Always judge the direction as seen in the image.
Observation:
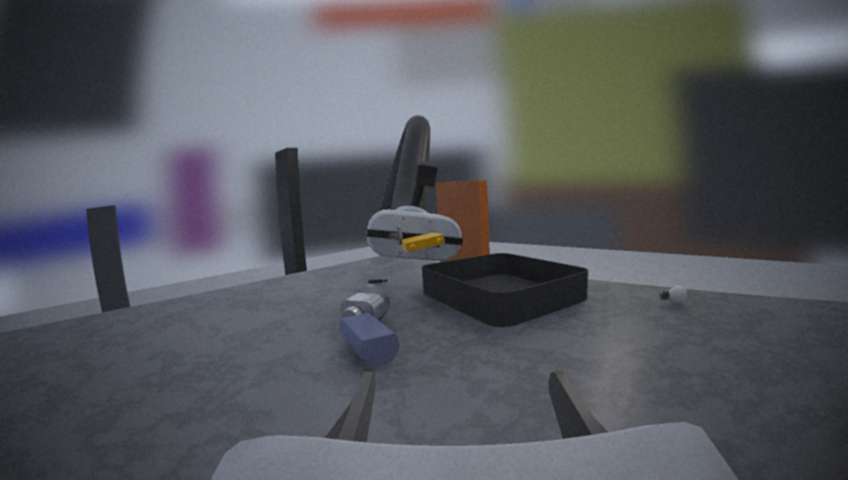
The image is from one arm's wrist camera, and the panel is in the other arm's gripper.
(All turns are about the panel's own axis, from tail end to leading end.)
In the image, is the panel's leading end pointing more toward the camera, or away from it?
toward

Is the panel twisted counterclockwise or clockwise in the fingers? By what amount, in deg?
18° counterclockwise
